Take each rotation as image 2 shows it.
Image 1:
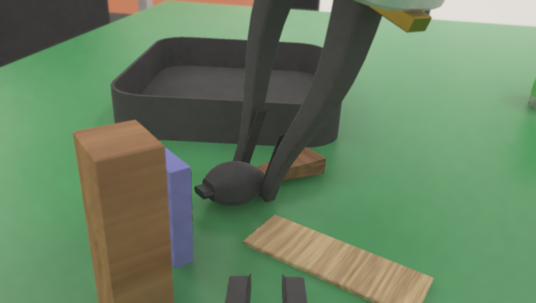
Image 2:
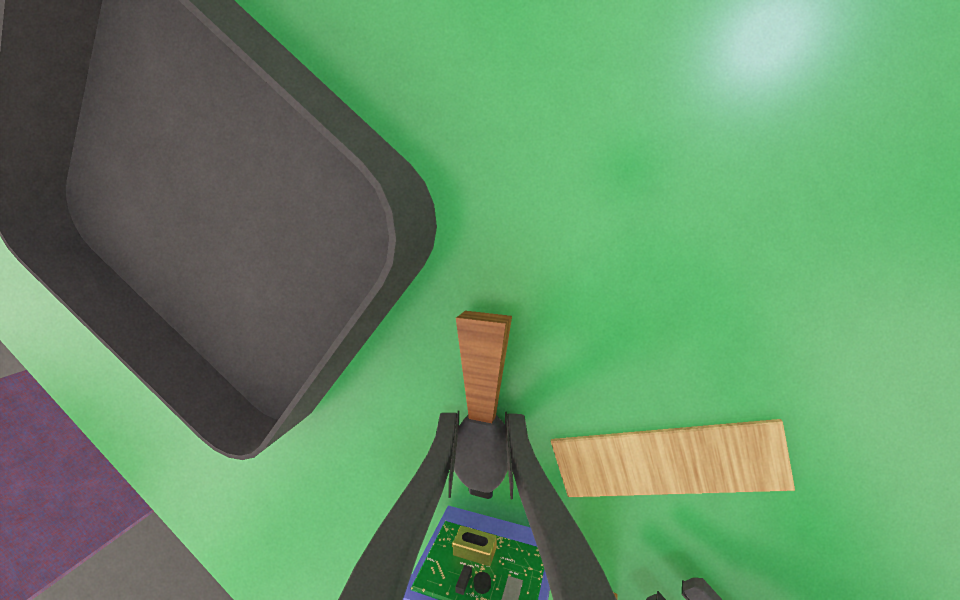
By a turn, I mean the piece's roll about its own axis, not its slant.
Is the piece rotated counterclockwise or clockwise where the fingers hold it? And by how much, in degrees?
18 degrees clockwise
